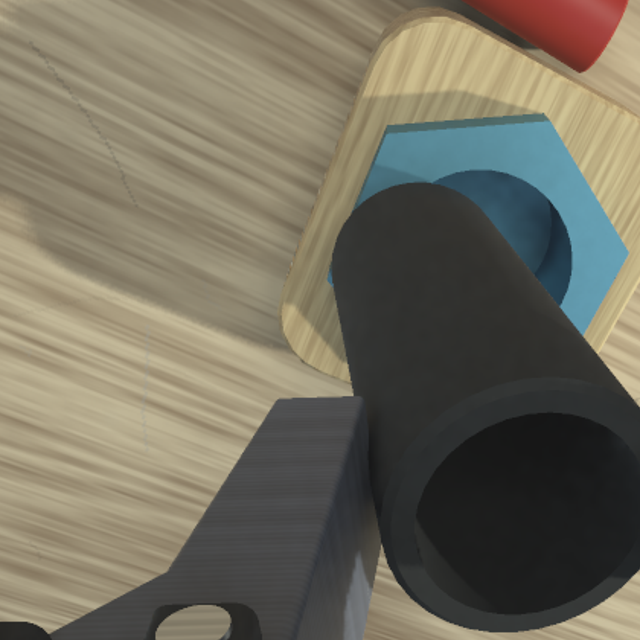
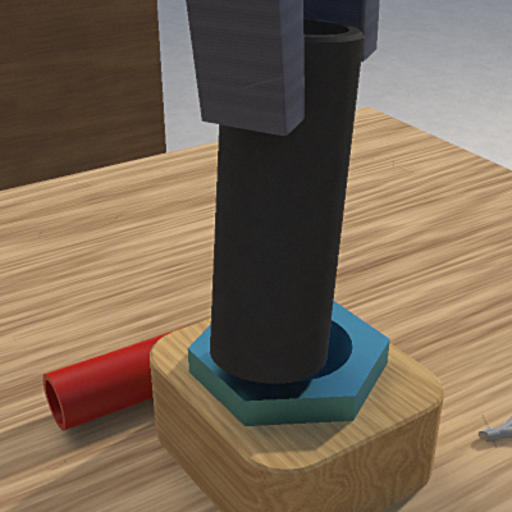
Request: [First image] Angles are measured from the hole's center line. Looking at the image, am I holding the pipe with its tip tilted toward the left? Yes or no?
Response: Yes
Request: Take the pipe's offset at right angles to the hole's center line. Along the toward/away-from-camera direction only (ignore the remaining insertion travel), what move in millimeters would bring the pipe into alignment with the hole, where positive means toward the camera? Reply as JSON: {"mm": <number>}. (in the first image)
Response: {"mm": -2}
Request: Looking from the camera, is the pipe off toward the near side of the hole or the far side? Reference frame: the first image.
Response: Near side
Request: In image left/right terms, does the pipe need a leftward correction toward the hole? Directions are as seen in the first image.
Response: No
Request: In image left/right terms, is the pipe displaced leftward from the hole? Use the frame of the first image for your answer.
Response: Yes
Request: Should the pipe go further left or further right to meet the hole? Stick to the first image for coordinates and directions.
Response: right
